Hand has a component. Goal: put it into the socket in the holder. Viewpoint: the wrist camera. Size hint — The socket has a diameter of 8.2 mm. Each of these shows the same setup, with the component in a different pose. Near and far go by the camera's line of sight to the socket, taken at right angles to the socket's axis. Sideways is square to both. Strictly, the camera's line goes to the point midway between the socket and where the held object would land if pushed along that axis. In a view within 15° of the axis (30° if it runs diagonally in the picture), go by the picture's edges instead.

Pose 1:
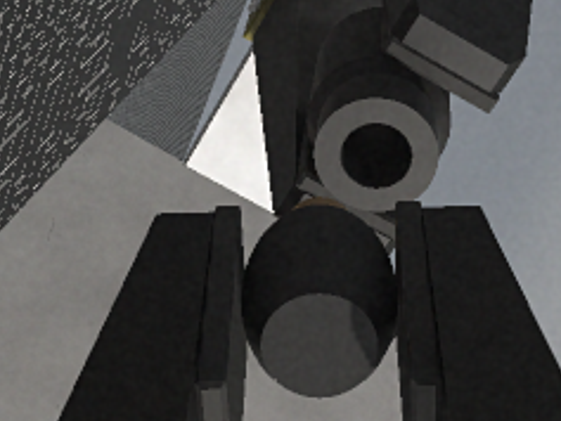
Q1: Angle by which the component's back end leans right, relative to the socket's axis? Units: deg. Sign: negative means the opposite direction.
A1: 3.2

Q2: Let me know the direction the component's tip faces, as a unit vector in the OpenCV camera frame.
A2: [0.02, -0.39, 0.92]

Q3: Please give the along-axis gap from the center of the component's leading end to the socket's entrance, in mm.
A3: 17

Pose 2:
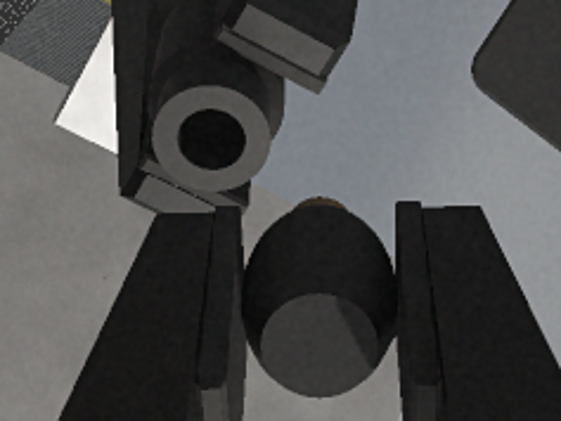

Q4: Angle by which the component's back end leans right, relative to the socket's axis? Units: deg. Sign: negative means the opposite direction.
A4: -0.9

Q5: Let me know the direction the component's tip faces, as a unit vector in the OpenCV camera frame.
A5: [0.02, -0.39, 0.92]

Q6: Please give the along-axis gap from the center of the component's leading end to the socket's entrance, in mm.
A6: 24

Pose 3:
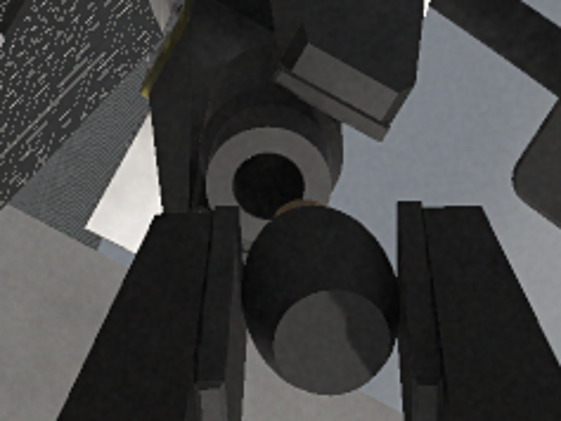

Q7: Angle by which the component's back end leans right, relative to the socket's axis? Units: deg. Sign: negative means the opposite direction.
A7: 6.0

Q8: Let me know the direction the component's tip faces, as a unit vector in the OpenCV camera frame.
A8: [-0.08, -0.36, 0.93]

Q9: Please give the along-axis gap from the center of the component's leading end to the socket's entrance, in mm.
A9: 13

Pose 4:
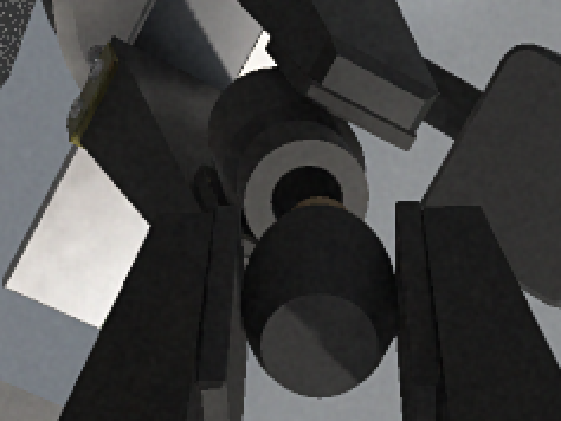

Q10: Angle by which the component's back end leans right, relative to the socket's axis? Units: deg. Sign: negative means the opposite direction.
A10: -9.8

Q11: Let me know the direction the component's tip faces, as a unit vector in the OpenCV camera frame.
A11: [0.02, -0.39, 0.92]

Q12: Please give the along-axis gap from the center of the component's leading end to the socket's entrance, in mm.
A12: 12

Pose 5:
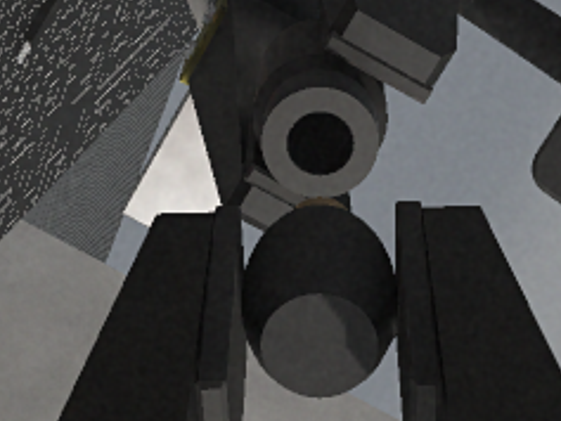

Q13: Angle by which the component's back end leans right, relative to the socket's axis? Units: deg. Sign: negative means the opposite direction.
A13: 0.0

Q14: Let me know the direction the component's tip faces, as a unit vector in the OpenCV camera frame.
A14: [0.02, -0.39, 0.92]

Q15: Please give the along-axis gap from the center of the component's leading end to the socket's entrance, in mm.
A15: 27

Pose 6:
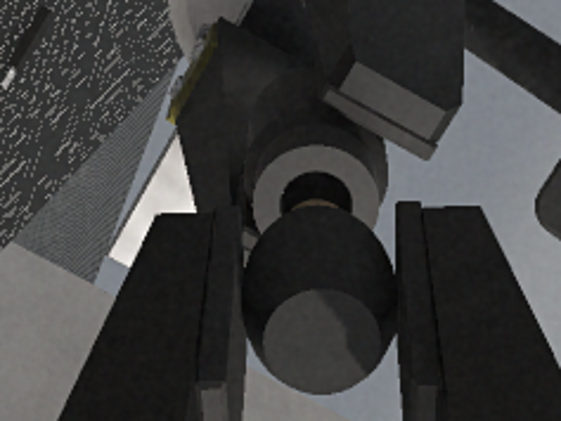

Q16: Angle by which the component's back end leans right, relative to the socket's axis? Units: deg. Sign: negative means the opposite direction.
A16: 1.0

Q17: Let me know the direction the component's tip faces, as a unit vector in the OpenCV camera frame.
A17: [0.00, -0.36, 0.93]

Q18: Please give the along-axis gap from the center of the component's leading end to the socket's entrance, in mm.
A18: 11

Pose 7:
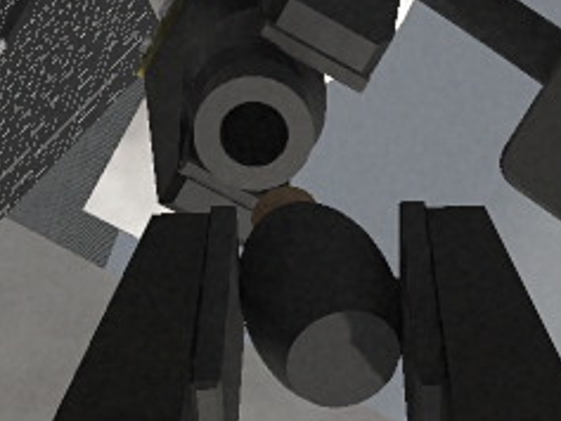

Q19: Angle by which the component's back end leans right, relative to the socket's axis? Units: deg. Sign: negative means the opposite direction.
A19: 13.1

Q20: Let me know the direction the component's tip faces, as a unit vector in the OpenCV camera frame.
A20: [-0.19, -0.48, 0.85]

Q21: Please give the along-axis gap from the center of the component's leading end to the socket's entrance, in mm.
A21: 23
